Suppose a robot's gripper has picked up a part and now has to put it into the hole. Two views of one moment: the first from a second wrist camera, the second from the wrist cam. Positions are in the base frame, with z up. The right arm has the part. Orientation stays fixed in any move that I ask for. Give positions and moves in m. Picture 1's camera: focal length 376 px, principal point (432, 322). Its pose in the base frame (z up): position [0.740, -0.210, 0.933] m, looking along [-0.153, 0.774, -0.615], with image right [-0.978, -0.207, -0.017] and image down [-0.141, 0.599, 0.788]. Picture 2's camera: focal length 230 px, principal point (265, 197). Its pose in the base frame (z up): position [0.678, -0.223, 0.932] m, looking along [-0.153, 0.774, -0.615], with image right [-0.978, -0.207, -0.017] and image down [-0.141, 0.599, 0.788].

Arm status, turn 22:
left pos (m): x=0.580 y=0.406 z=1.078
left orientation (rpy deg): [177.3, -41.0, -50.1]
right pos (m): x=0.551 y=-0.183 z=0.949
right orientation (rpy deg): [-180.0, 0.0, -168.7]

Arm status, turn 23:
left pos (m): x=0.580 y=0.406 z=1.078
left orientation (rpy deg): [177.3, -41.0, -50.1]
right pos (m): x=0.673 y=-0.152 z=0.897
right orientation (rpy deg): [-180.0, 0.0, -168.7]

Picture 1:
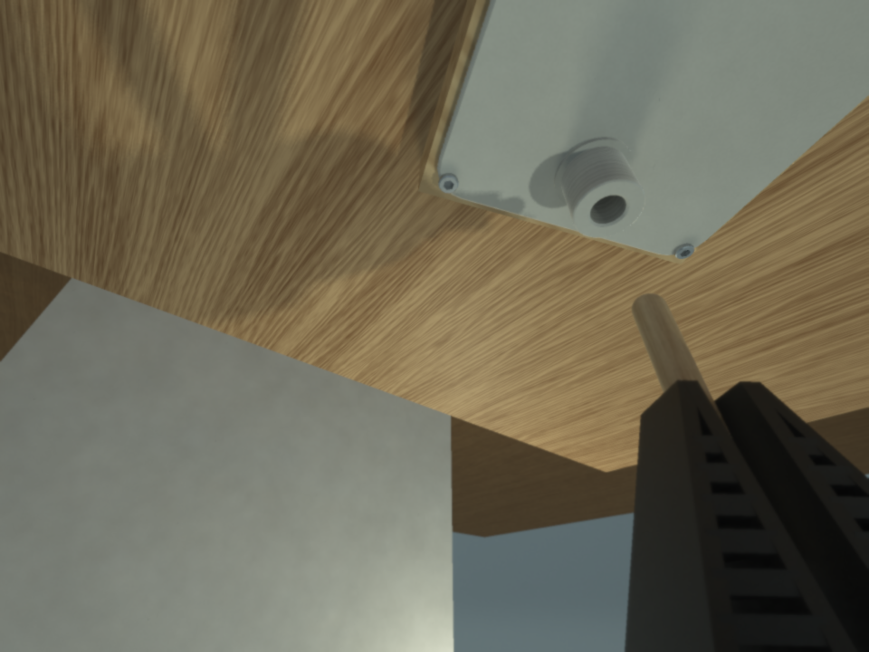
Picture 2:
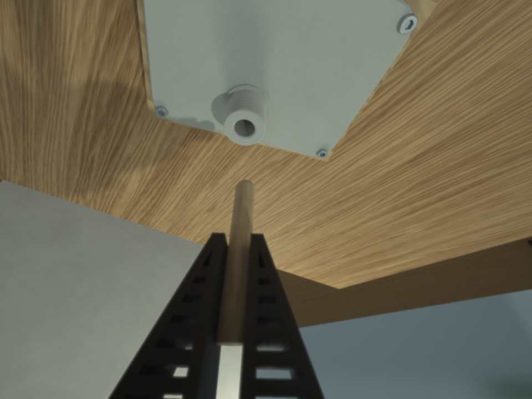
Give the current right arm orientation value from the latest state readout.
[-180.0, 0.0, -168.7]
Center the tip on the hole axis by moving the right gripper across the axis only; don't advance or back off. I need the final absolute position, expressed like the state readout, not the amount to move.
x=0.676 y=-0.156 z=0.897
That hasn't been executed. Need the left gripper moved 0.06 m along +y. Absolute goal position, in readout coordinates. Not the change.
x=0.580 y=0.466 z=1.078
